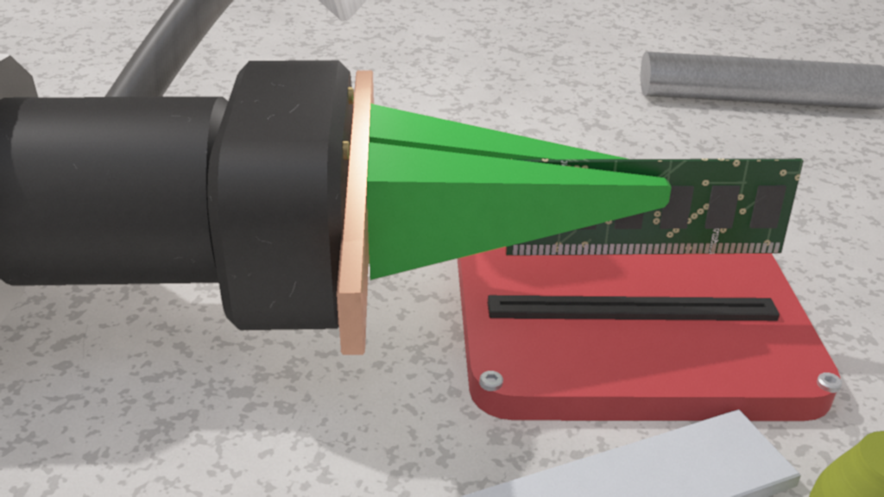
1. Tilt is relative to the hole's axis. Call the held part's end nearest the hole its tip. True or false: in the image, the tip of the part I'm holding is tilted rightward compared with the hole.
True

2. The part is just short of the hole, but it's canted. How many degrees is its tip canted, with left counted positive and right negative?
-2.2°

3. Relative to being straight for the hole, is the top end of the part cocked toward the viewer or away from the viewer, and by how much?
Away from the viewer, 2.2°

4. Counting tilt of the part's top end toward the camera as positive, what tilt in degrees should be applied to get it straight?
2.2°

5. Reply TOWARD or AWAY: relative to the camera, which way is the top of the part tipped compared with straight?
AWAY
